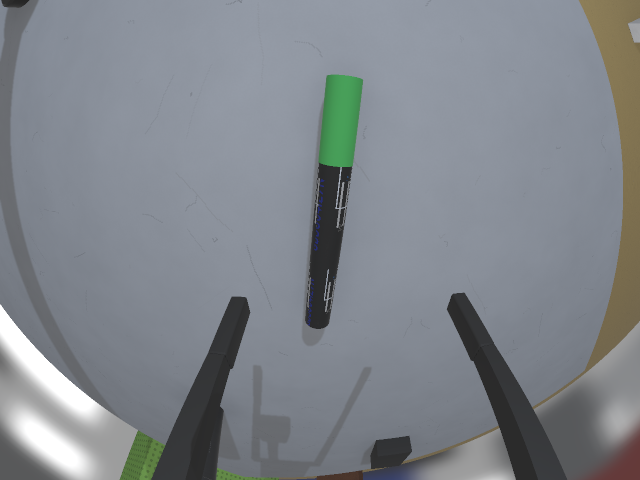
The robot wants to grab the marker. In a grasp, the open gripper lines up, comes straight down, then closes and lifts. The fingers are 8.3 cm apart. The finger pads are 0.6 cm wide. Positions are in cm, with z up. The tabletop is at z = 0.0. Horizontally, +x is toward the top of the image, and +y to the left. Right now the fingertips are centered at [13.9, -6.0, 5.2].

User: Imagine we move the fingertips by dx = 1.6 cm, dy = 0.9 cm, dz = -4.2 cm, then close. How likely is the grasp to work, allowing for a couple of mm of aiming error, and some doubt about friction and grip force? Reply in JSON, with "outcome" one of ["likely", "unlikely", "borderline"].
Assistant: {"outcome": "borderline"}

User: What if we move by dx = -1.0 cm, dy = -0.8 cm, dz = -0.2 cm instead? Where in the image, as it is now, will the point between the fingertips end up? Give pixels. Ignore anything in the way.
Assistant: [368, 320]

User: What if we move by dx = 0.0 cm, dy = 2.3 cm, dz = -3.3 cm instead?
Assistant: [300, 261]

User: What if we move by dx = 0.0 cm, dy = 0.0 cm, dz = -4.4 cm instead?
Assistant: [345, 250]
